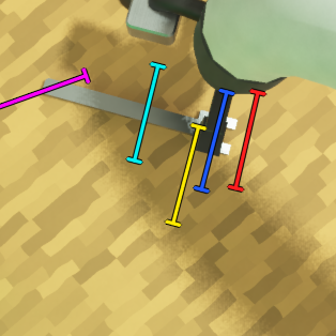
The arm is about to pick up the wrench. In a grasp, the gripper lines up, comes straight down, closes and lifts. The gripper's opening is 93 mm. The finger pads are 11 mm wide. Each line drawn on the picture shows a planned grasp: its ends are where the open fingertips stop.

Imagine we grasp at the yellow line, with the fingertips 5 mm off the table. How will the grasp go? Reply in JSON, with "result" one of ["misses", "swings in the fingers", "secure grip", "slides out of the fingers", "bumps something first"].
{"result": "bumps something first"}
